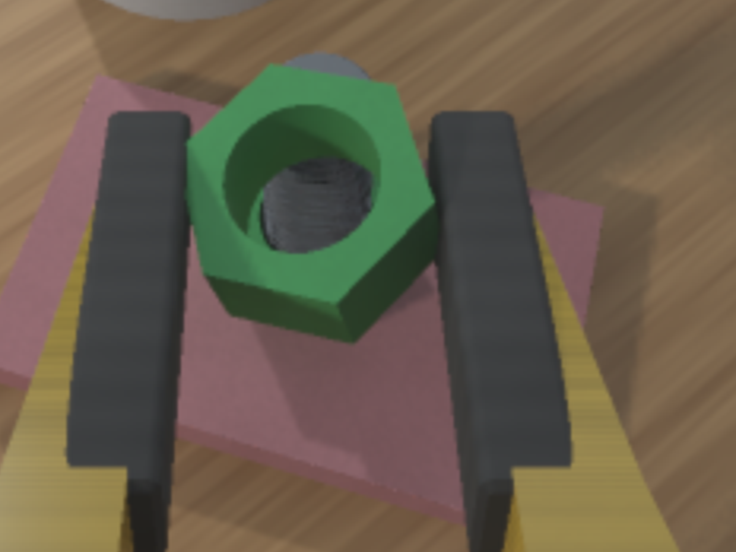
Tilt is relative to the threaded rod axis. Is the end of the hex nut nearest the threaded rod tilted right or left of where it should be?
right
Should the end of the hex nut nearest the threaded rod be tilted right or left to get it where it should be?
left
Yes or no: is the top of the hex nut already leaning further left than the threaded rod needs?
yes
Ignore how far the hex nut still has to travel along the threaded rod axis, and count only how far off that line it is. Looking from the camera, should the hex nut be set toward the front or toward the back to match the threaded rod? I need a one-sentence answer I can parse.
It should be set toward the back.
